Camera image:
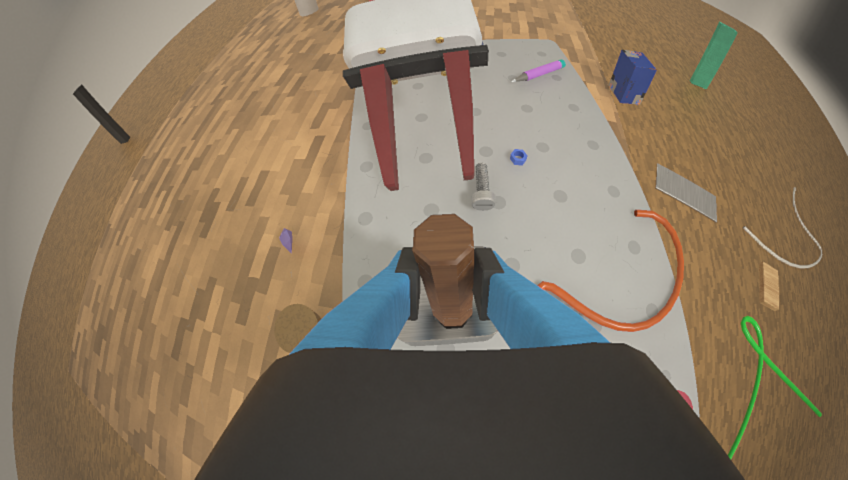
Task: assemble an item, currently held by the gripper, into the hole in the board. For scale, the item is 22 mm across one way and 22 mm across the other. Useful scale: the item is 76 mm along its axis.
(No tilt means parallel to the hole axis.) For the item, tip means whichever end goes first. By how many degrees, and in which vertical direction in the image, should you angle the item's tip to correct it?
7.6° up

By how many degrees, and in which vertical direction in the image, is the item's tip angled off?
7.6° down

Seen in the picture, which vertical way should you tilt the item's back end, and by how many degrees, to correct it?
Down, 7.6°
